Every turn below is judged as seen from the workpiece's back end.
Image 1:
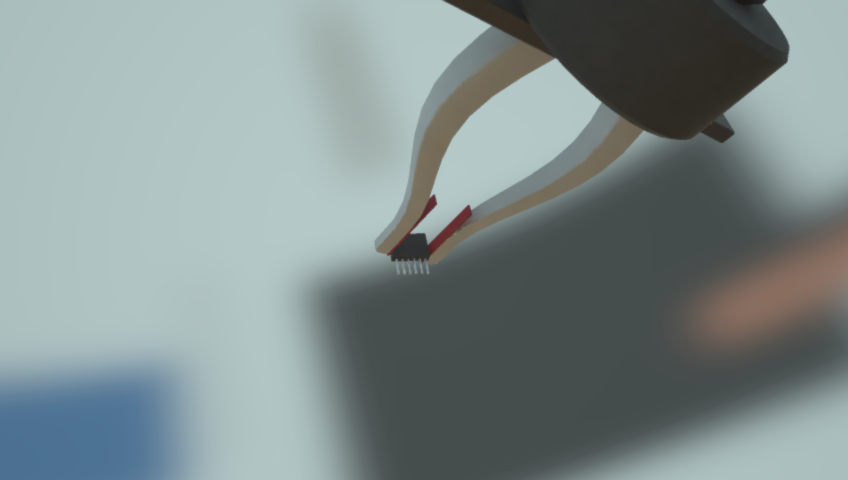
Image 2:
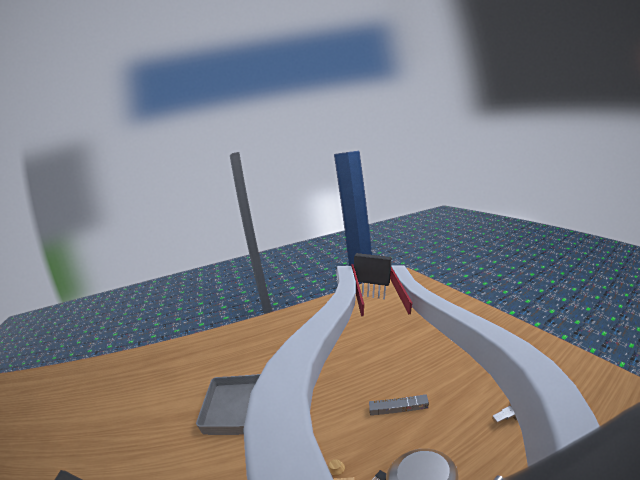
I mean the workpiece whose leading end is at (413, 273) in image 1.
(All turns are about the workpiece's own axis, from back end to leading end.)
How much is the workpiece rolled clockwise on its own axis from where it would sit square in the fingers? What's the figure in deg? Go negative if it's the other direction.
21
